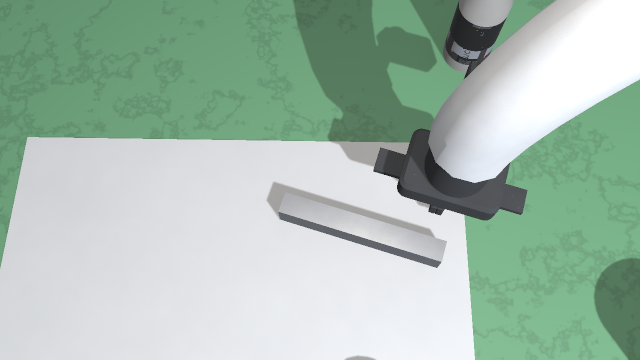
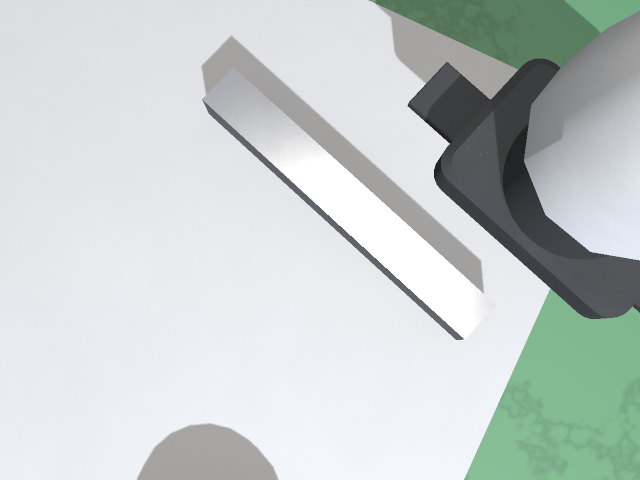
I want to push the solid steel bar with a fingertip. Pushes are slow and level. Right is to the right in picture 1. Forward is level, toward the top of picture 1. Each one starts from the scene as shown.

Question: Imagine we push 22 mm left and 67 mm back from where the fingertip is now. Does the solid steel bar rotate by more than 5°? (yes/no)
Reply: yes

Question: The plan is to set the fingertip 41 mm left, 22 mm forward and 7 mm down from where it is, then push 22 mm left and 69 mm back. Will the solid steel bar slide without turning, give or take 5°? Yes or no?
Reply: No

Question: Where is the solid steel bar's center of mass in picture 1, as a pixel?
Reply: (361, 230)

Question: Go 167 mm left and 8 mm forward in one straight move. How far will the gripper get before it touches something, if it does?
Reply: About 100 mm

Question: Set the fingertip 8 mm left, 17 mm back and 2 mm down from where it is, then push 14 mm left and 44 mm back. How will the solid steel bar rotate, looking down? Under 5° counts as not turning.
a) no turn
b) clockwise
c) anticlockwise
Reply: b

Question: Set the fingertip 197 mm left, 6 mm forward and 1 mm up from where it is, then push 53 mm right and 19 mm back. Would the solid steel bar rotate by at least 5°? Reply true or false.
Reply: false

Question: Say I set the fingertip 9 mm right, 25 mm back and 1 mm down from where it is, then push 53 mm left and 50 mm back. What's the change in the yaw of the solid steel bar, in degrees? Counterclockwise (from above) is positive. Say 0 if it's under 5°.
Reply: -36

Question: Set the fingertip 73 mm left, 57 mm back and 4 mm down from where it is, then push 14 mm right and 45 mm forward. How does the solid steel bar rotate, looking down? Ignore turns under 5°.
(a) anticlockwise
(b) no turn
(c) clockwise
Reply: a

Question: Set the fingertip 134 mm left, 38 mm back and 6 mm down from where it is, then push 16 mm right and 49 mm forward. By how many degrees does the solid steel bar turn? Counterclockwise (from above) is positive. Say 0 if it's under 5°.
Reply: -27

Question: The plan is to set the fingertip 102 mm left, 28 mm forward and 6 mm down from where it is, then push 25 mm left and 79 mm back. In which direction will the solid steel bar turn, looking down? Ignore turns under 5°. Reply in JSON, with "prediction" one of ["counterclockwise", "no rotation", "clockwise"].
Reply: {"prediction": "counterclockwise"}

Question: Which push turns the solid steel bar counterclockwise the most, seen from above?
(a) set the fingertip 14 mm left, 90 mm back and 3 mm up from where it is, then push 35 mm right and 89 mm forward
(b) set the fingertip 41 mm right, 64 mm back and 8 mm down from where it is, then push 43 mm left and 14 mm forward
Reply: (a)

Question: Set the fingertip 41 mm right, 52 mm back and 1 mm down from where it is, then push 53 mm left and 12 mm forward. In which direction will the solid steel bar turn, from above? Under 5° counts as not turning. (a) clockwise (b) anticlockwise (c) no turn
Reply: c

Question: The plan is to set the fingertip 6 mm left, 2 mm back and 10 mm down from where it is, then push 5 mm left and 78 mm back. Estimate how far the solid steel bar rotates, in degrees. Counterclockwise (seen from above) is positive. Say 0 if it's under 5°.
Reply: -28
